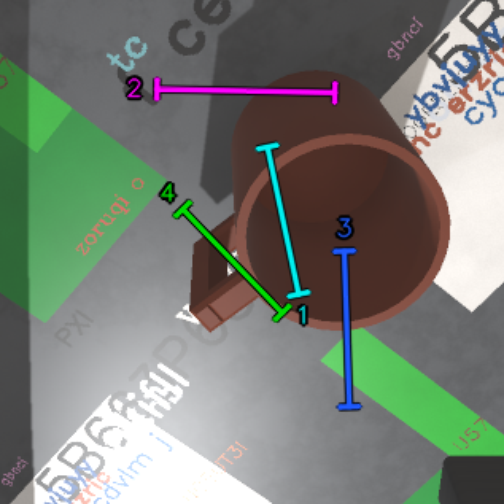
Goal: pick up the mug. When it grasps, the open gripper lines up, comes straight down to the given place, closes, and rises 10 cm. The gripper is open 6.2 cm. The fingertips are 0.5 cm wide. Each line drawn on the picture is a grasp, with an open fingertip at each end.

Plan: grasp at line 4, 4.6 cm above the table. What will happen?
It's held firmly, and lifts cleanly.
